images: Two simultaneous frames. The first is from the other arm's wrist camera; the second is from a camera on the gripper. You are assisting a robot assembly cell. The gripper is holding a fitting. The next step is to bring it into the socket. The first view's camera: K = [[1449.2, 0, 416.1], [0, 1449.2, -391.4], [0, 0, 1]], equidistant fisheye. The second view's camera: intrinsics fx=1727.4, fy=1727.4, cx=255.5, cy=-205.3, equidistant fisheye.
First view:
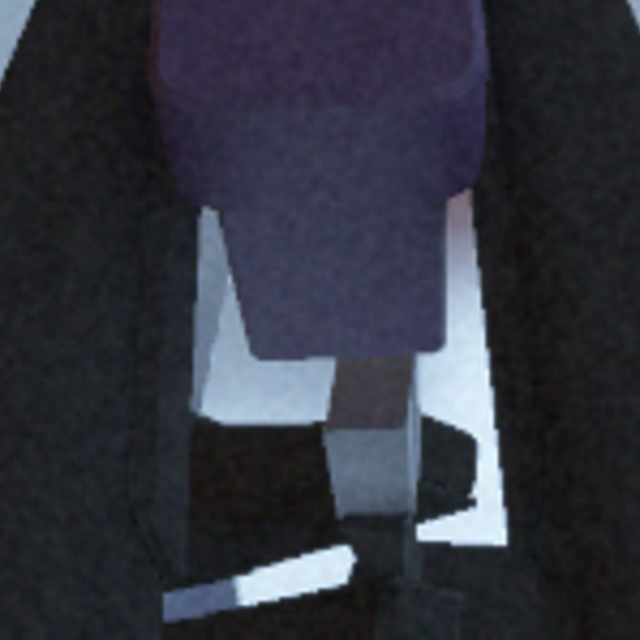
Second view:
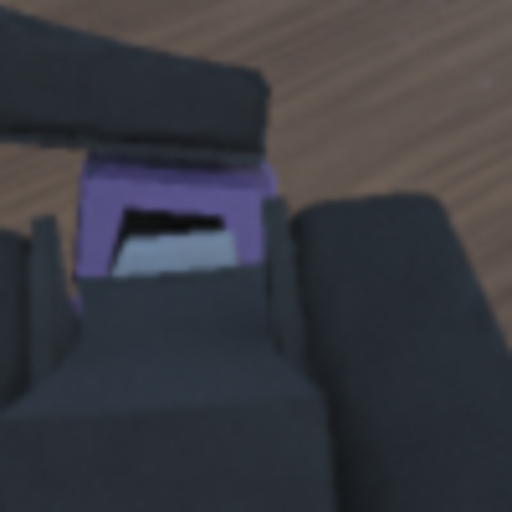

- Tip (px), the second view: (183, 277)
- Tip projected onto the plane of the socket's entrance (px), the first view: (359, 235)

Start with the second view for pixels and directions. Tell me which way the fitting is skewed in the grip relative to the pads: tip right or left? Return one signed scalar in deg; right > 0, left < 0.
-0.1

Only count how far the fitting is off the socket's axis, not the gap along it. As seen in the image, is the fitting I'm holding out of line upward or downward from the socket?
upward

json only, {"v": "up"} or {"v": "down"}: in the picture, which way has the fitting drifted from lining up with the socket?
{"v": "up"}
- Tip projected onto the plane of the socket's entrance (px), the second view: (186, 244)
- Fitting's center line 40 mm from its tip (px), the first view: (389, 561)
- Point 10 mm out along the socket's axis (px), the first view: (352, 332)
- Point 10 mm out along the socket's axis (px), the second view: (167, 270)

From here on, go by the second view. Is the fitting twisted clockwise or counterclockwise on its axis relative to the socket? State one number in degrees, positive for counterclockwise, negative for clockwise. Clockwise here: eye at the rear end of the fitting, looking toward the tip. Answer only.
9.7

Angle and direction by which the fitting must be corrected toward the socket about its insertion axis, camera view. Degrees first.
9.7° clockwise
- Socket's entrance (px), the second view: (170, 254)
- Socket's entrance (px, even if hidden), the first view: (344, 252)
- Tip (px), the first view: (372, 384)
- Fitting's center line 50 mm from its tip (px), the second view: (166, 457)
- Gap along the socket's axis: 20.2 mm

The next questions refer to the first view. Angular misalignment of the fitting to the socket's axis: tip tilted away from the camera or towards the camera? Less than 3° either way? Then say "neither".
neither
